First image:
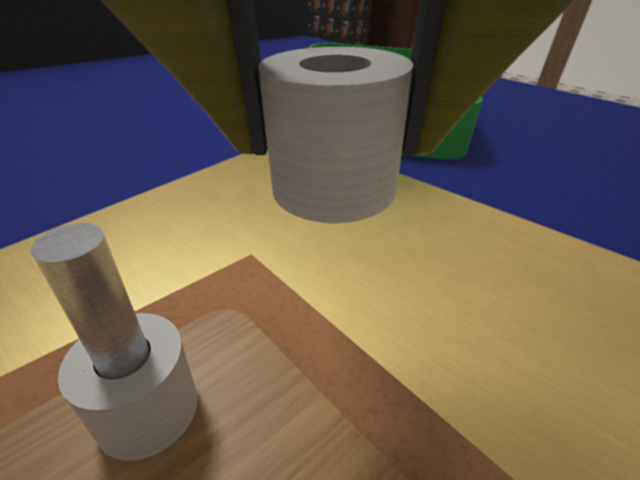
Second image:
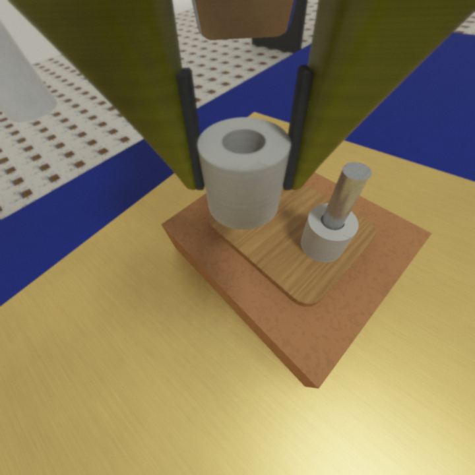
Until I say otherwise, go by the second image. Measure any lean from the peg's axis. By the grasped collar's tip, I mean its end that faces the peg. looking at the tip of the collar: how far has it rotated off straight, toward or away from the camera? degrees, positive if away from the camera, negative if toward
-2°

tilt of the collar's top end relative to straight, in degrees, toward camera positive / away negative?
-2°

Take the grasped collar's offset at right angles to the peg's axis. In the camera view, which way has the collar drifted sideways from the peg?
To the left

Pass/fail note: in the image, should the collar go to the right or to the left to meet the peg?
To the right

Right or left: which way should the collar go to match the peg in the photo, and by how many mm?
Right, 34 mm

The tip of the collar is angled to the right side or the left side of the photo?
It is angled to the left side.

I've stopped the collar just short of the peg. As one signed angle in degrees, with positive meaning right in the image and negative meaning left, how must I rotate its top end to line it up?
-3°

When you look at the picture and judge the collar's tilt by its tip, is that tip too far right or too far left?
The tip is too far left.

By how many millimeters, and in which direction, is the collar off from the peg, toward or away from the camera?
27 mm toward the camera
